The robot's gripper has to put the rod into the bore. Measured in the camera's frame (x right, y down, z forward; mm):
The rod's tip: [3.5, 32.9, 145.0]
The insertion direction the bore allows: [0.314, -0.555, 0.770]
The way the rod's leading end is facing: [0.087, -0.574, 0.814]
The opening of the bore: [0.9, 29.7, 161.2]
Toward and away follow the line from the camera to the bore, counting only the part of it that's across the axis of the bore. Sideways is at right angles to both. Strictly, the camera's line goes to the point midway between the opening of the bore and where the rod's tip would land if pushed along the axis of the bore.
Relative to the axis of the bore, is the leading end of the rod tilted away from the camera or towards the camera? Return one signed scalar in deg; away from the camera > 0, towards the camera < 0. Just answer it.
4
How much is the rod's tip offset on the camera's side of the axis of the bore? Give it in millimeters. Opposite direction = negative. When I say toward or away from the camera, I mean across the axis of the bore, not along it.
8.5
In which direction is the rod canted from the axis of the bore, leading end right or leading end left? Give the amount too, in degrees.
left, 13°
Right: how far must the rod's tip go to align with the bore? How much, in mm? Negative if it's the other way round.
-5.1
